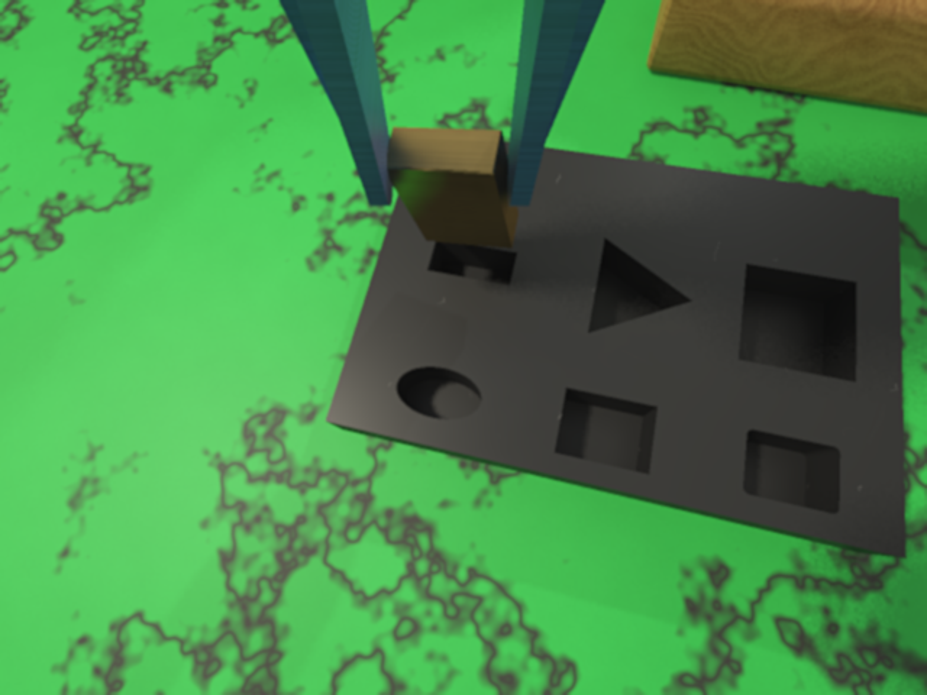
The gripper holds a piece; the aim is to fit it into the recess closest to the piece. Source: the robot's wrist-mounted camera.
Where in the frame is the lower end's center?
[472, 227]

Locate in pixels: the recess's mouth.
[472, 261]

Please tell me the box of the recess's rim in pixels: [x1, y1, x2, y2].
[427, 238, 517, 285]

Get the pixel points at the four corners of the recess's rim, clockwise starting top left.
[436, 238], [517, 252], [509, 285], [427, 270]

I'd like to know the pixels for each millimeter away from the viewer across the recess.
3.1

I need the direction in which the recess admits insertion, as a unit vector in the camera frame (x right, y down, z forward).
[0.07, 0.31, 0.95]

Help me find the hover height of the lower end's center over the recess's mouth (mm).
13 mm

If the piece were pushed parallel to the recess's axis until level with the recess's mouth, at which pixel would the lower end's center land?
[474, 251]

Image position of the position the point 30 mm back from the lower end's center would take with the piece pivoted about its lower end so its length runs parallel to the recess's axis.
[463, 149]

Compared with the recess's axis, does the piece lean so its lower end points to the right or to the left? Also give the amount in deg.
Right, 8°

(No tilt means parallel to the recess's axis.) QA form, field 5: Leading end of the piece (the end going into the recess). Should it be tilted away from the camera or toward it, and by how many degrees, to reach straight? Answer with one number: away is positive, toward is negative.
-3°

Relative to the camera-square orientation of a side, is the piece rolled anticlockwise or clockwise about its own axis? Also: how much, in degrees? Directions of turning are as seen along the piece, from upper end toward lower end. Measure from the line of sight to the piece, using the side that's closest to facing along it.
Clockwise, 30°

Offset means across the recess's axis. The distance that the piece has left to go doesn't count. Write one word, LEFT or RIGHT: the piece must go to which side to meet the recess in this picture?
LEFT

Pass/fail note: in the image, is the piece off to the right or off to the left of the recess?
Off to the right

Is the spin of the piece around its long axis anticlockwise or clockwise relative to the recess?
Anticlockwise

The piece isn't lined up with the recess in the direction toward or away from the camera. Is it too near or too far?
Too far

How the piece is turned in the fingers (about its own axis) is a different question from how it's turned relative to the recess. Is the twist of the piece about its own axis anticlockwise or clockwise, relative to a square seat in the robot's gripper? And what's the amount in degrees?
Clockwise, 11°
